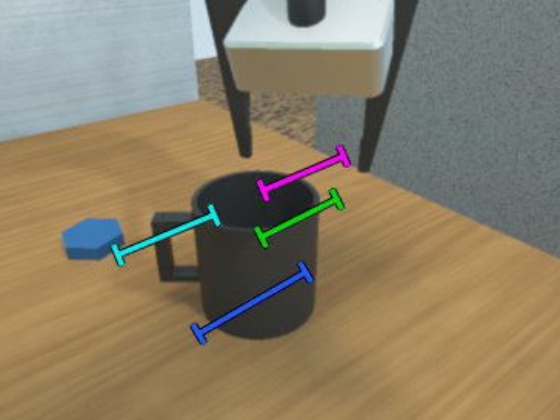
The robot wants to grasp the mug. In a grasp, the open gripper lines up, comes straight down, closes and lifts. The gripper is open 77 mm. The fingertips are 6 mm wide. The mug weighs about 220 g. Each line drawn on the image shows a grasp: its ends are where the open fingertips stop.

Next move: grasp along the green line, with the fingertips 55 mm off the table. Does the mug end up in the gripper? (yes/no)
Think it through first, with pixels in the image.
Open fingertips: [261, 237] and [336, 199]
Way in: clear.
The fingers overlap it by 29 mm from their tips.
Width at the pads: 4 mm
Once gripped, the pads press on it head-on.
Weight: about 220 g
Center of mass: [248, 258], 44 mm horizontally from the middle of where it's gripped
The pads can hold that.
Answer: yes
